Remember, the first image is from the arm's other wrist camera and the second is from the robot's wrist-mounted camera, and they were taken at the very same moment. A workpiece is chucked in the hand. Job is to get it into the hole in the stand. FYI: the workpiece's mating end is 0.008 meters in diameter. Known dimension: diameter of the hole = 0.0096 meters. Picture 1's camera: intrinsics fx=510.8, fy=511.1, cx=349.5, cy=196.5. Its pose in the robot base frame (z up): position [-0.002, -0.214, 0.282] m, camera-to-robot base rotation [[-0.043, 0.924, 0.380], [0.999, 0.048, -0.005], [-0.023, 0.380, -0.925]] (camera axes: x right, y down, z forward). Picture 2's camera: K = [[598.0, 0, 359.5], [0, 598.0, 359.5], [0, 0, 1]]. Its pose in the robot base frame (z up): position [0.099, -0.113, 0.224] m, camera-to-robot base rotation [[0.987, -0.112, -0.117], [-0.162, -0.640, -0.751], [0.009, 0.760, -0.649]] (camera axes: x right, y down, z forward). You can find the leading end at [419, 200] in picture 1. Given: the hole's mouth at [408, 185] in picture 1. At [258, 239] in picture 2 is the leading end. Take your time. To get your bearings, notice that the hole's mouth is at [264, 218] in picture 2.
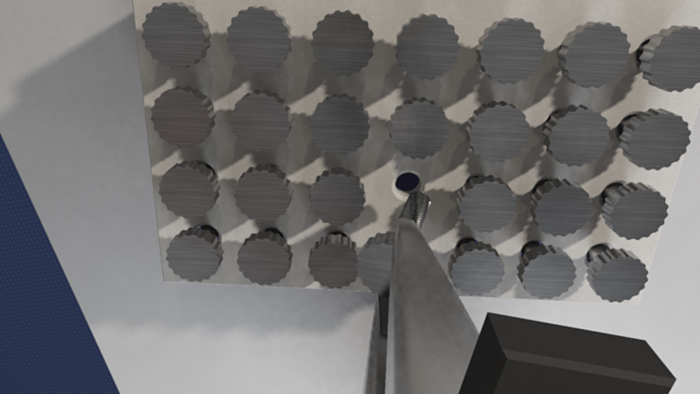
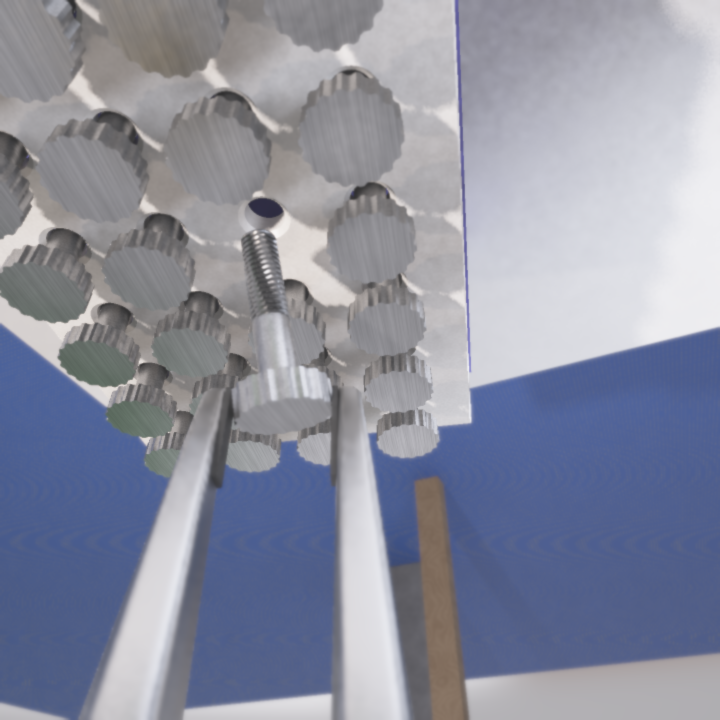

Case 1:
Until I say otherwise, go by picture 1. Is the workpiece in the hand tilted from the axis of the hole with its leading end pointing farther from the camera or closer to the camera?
Closer
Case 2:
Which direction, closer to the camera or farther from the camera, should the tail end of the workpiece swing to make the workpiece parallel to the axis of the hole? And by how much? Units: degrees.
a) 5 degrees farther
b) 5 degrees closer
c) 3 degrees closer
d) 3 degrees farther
c
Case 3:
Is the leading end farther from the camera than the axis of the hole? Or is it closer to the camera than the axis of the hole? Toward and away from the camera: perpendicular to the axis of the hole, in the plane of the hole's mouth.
Farther
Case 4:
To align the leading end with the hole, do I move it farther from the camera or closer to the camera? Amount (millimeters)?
Closer, 2 mm
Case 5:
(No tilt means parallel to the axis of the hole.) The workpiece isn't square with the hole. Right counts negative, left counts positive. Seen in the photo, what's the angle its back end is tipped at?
19°
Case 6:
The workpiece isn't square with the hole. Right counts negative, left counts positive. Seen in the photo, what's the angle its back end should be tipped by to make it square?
-19°
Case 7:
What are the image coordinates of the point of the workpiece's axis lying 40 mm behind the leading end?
[389, 268]
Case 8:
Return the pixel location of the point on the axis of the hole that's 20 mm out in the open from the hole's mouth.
[413, 207]
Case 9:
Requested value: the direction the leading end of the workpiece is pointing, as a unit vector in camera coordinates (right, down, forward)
[0.32, -0.47, 0.82]
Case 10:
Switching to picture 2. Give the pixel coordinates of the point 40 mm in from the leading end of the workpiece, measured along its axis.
[284, 408]
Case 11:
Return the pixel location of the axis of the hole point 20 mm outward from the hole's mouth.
[255, 275]
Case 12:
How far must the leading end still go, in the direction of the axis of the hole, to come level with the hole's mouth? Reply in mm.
12 mm
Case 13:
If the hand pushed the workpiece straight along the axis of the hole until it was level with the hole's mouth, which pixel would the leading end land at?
[263, 207]
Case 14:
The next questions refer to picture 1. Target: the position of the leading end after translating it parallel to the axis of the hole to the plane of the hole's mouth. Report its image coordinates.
[416, 187]
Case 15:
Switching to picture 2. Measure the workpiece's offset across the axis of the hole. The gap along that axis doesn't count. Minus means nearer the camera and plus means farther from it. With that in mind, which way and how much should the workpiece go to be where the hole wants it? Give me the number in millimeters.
+3 mm
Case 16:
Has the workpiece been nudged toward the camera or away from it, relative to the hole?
Toward it
